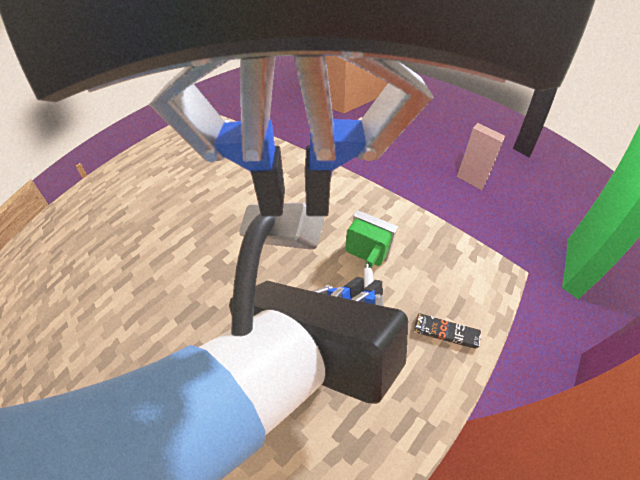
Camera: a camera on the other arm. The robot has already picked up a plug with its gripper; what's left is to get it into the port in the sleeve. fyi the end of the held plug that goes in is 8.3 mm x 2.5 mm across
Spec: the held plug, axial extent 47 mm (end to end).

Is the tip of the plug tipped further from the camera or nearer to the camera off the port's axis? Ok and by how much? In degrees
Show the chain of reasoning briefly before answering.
Tip at (368, 265)
20 mm back along its center line: (368, 280)
If it were straight, that would be at (360, 278)
The difference has a component of 0.8 px nearer to the camera
At about 0.47 px/mm, that's 0.8 / 0.47 = 1.7 mm
Its tail end leans asin(1.7 / 20) = 5° that way, so its tip points further from the camera
=> 5 degrees further

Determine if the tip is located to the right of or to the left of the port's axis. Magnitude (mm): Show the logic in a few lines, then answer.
Tip at (368, 265), port at (368, 265)
Gap along the axis ≈ 1.1 mm
Pushed straight in, it lands at (368, 265)
Its miss has a component of 0.1 px to the left
Scale that way ≈ 0.87 px/mm
Offset = 0.1 / 0.87 = 0.1 mm
=> 0.1 mm left

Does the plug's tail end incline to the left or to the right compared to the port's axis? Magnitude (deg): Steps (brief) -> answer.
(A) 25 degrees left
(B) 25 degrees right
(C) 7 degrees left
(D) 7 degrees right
Tip at (368, 265)
20 mm back along its center line: (368, 280)
If it were straight, that would be at (360, 278)
The difference has a component of 7.7 px to the right
At about 0.9 px/mm, that's 7.7 / 0.9 = 8.6 mm
Its tail end leans asin(8.6 / 20) = 25° that way, so its tip points to the left
=> B
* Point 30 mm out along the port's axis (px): (357, 284)
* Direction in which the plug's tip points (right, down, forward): [0.09, -0.76, 0.64]
